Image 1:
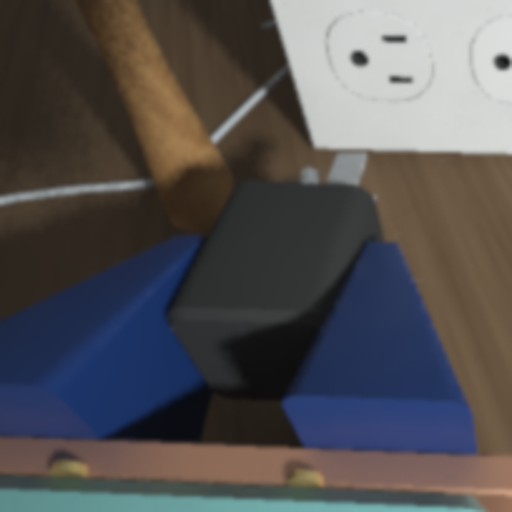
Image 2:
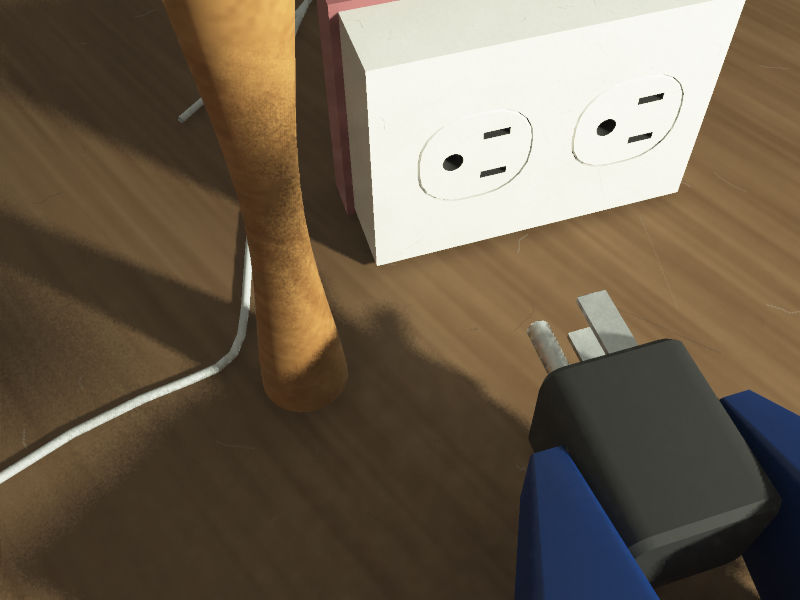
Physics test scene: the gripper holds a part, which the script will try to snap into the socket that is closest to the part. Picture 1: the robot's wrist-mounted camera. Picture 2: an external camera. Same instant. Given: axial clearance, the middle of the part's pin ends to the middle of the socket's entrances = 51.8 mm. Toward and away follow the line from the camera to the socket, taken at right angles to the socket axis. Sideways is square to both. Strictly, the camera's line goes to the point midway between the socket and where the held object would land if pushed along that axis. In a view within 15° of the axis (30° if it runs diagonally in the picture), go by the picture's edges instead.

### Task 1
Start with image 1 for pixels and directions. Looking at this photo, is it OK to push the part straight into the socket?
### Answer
Yes. It's lined up and straight, so slide it straight in.
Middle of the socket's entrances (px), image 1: (379, 59)
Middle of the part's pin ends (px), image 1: (336, 175)
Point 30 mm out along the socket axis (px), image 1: (356, 120)
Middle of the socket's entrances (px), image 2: (475, 157)
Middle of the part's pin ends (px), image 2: (562, 319)
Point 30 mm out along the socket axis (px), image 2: (522, 244)
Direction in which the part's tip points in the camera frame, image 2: [-0.30, -0.75, 0.59]
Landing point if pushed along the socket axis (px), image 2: (475, 157)
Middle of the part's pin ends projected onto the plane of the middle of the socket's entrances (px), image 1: (380, 59)
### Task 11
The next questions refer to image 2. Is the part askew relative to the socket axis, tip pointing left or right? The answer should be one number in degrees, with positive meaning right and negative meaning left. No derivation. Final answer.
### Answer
0
